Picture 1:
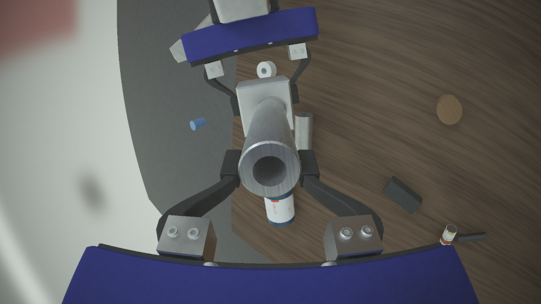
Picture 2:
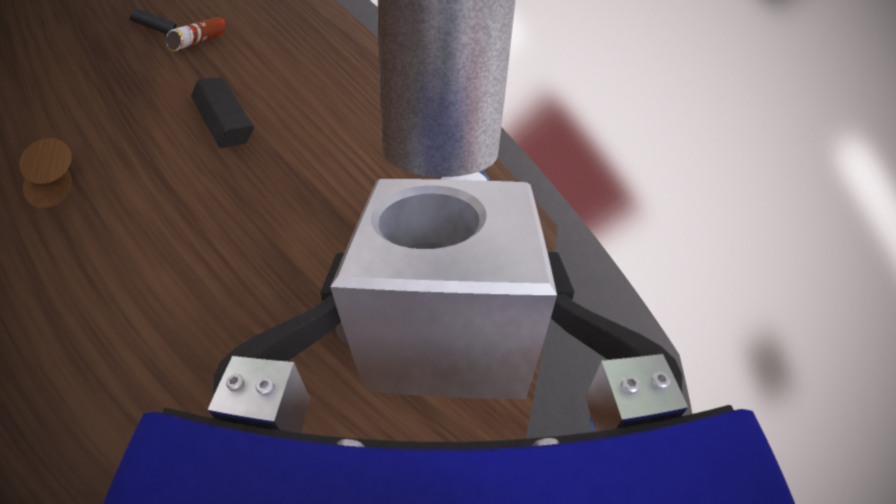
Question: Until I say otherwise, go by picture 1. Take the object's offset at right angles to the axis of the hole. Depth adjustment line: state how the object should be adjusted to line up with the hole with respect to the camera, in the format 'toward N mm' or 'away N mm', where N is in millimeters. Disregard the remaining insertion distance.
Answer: away 4.3 mm

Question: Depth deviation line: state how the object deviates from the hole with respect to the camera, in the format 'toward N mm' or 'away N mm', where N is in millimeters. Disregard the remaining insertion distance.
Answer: toward 4.3 mm

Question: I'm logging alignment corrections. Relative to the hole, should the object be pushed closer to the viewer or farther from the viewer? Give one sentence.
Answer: It should be pushed farther from the viewer.

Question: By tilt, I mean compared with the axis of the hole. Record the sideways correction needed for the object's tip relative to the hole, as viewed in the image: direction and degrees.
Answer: Left, 3°

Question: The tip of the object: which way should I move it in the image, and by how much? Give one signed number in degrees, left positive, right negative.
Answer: 3°

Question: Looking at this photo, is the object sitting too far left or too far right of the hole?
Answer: It's sitting too far left.

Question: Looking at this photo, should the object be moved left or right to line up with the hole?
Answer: It should be moved right.

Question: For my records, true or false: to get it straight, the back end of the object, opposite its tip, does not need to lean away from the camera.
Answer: False
